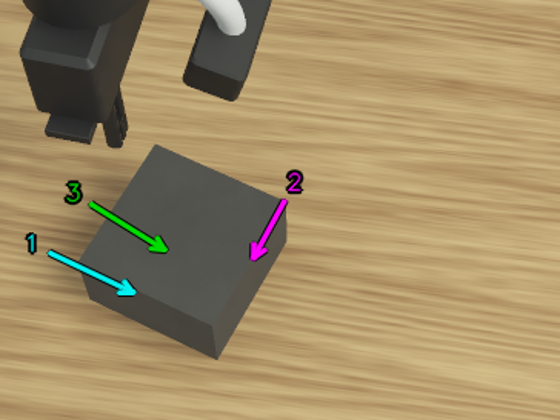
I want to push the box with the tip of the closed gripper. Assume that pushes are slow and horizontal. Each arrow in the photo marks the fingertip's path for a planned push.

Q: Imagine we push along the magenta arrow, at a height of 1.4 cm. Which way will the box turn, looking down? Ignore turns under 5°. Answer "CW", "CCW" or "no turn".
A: CW
